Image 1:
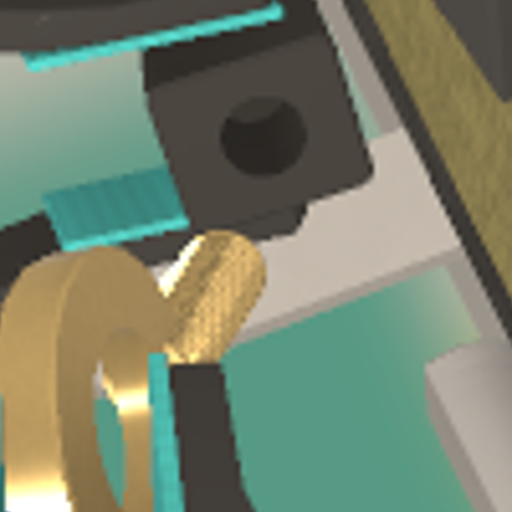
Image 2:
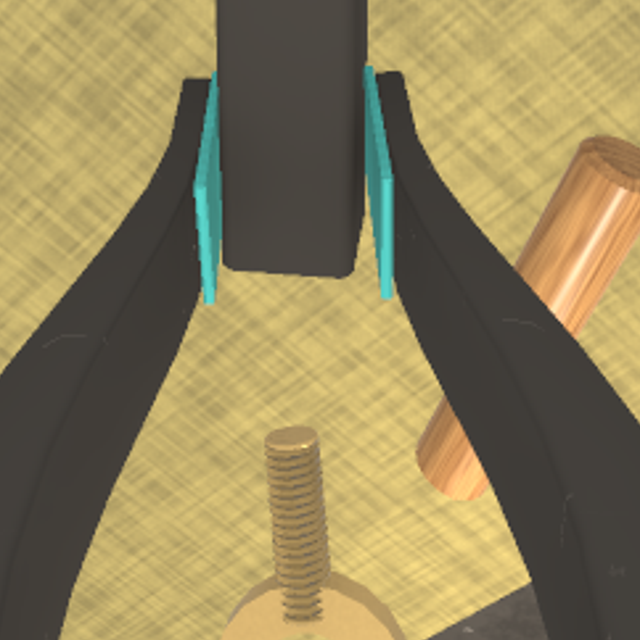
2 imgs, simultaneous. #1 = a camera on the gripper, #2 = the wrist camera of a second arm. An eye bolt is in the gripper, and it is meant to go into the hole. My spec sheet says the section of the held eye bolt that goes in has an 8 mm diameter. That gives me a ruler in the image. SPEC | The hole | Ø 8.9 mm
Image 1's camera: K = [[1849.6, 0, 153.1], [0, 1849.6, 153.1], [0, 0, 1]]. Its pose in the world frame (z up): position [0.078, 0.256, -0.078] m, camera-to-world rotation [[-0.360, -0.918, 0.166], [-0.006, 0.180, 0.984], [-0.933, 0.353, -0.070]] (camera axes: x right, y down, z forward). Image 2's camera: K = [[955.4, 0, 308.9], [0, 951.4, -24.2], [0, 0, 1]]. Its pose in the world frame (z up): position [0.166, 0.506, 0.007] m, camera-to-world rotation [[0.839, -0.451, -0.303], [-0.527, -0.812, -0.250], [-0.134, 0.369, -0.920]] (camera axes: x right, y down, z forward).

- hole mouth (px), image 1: (263, 137)
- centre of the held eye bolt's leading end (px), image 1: (225, 269)
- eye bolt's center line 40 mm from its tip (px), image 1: (77, 481)
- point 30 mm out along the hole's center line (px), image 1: (298, 258)
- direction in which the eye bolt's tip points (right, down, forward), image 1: [0.30, -0.32, 0.90]
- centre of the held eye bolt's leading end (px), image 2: (291, 435)
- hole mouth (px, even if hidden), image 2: (298, 238)
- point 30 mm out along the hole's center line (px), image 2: (299, 422)
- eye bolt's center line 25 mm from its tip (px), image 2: (307, 622)
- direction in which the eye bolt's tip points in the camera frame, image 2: [-0.10, -0.99, 0.11]
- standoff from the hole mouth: 27.1 mm
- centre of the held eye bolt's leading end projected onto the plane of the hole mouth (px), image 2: (289, 262)
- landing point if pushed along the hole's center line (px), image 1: (203, 158)
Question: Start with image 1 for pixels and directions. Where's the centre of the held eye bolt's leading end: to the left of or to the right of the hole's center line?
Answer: left
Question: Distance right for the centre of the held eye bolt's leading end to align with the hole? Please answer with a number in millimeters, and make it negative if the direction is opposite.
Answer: 6.5
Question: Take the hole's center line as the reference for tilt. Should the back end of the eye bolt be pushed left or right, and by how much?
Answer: Right, 18.8°
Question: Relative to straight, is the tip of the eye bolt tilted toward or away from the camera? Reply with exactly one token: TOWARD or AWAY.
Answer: AWAY
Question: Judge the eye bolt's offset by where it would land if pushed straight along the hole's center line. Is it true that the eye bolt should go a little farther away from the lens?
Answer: No
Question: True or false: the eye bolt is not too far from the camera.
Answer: False
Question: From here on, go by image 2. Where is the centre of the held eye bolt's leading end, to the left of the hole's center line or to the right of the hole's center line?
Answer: left
